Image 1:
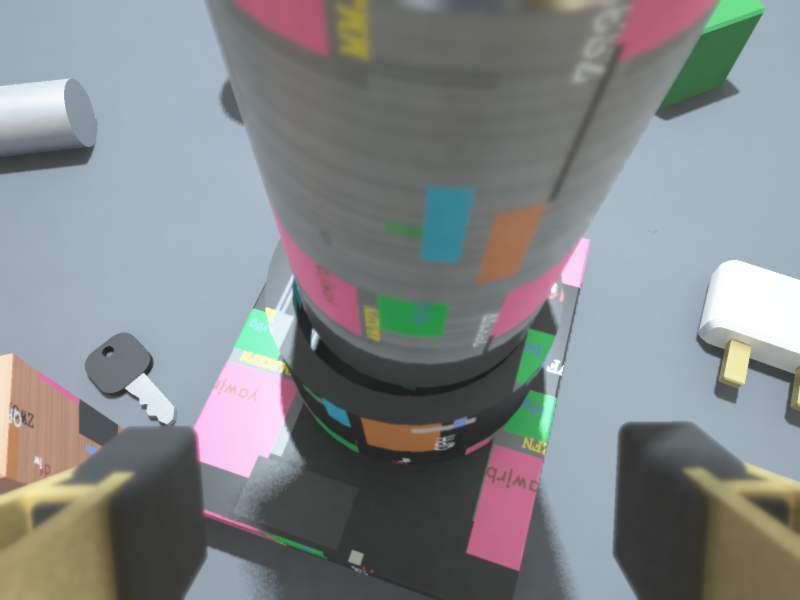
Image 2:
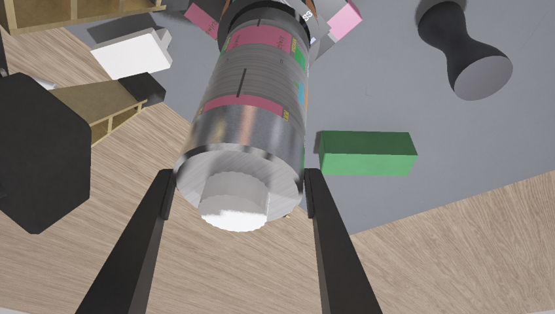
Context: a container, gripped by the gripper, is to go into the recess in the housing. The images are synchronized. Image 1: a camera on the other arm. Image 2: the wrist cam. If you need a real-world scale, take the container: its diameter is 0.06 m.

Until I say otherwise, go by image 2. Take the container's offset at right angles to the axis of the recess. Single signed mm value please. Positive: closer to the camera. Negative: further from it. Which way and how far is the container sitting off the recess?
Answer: -2
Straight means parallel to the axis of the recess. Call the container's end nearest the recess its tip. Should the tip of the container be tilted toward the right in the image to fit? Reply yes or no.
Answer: no
